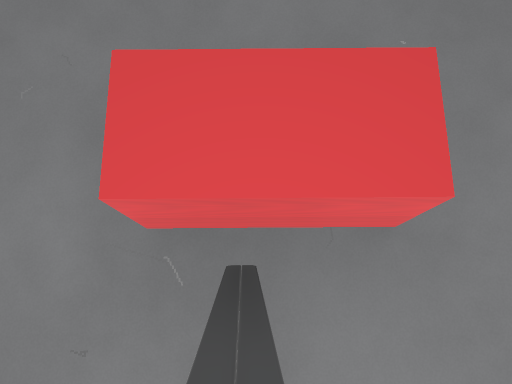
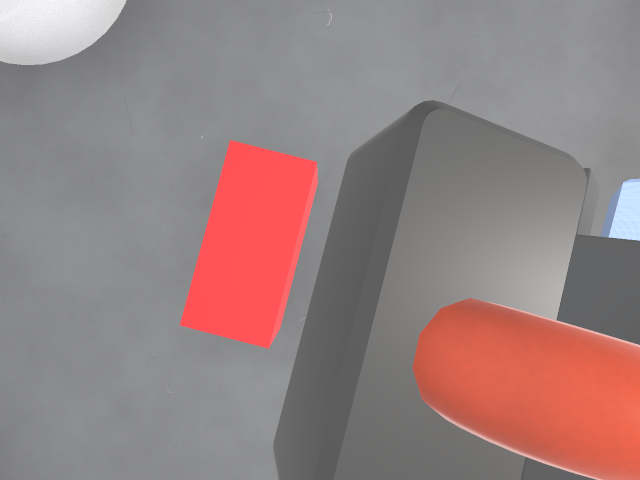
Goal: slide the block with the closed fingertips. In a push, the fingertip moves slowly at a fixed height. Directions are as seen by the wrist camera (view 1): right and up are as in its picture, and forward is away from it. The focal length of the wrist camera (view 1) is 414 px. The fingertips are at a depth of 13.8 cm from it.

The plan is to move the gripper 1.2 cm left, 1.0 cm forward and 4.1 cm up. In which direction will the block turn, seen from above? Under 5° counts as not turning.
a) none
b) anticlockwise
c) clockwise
c

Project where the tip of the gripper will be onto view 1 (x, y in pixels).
[208, 155]

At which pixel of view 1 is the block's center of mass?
[272, 149]
